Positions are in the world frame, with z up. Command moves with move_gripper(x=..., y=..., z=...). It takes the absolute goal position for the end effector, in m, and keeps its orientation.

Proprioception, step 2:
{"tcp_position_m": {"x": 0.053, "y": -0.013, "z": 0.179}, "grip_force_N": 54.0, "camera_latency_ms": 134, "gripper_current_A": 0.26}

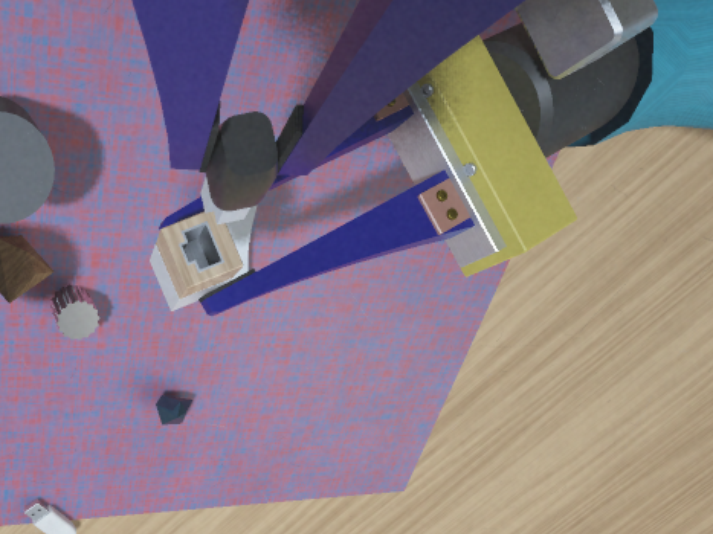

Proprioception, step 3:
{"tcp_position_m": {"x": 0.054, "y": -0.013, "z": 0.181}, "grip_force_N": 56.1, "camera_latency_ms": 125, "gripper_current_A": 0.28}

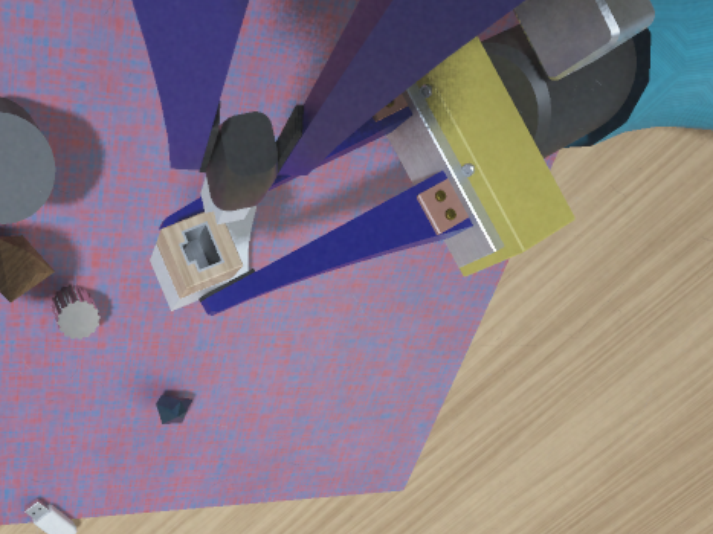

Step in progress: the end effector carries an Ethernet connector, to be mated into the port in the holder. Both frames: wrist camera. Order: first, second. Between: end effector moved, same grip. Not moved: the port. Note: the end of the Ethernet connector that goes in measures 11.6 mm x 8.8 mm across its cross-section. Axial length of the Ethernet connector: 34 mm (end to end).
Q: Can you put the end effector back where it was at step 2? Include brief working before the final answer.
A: Now at {"x": 0.054, "y": -0.013, "z": 0.181}
Move by {"x": -0.001, "y": 0.000, "z": -0.002}
x: 0.054 - 0.001 = 0.053
y: -0.013 + 0.000 = -0.013
z: 0.181 - 0.002 = 0.179
Final answer: move_gripper(x=0.053, y=-0.013, z=0.179)
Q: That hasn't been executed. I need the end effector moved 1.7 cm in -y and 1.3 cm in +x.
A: move_gripper(x=0.067, y=-0.030, z=0.181)
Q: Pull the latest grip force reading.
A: 56.1 N
